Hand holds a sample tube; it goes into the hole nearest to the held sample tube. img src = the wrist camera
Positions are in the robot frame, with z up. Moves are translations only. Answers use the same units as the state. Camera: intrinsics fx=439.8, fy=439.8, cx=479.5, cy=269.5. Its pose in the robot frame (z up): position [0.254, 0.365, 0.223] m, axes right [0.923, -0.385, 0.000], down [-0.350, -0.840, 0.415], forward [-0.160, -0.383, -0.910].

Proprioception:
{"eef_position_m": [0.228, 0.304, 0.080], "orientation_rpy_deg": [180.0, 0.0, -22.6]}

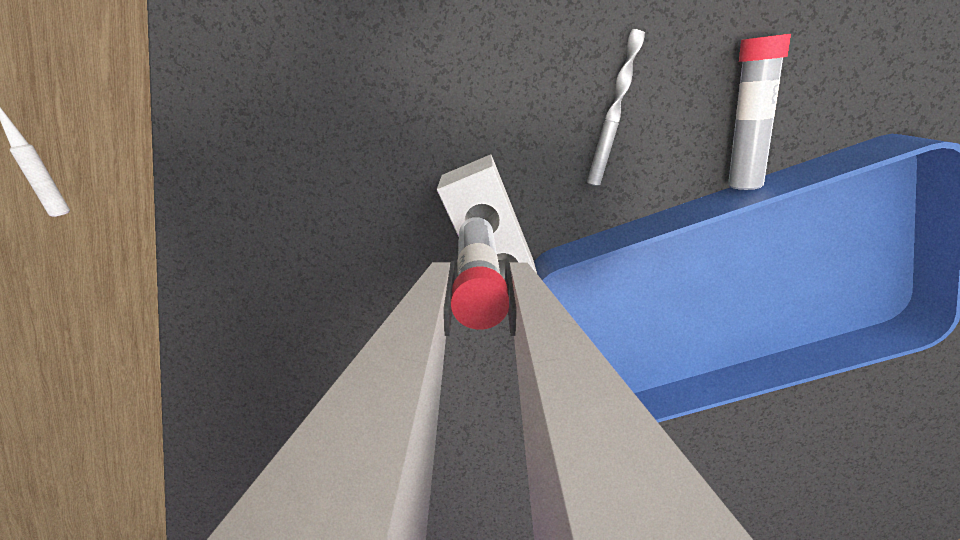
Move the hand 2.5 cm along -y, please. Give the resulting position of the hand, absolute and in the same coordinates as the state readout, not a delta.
[0.228, 0.279, 0.080]

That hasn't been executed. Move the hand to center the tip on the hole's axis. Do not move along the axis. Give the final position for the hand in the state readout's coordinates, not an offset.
[0.232, 0.306, 0.080]

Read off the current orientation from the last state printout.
[180.0, 0.0, -22.6]
